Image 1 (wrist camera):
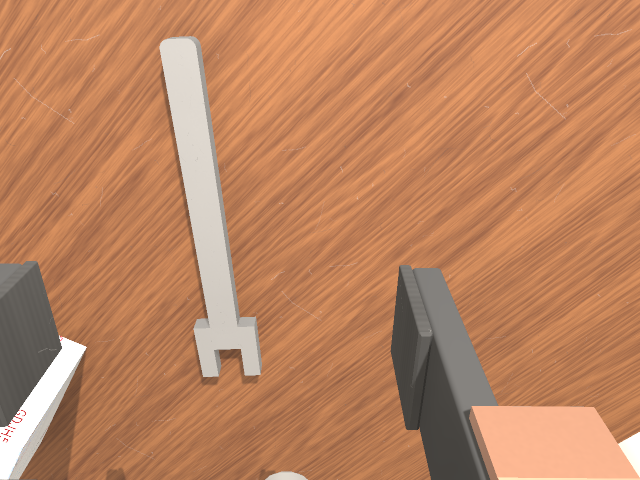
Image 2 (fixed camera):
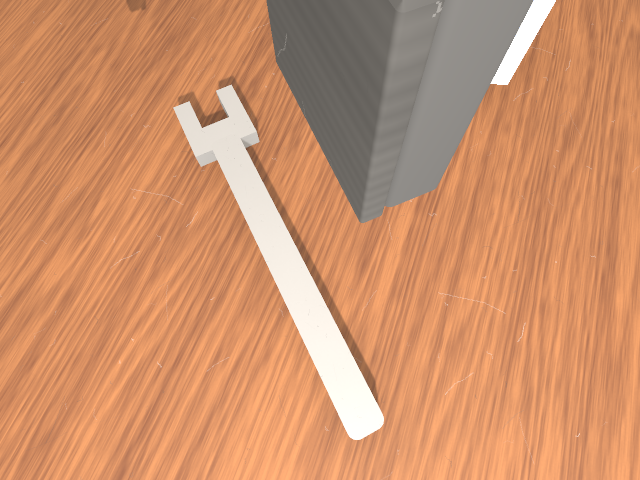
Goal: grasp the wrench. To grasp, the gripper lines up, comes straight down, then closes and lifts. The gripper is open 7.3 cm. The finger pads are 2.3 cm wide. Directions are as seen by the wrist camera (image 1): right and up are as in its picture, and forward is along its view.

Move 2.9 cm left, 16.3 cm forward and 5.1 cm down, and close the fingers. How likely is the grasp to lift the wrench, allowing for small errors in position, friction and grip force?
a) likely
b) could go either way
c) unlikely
b

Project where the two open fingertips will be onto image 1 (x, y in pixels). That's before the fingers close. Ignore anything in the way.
[160, 360] and [295, 361]

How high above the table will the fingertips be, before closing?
0.8 cm

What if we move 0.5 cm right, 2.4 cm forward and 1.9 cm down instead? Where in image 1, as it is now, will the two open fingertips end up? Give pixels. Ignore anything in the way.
[121, 365] and [401, 368]

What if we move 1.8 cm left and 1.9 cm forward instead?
[18, 296] and [309, 299]

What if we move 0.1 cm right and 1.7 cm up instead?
[57, 226] and [400, 230]
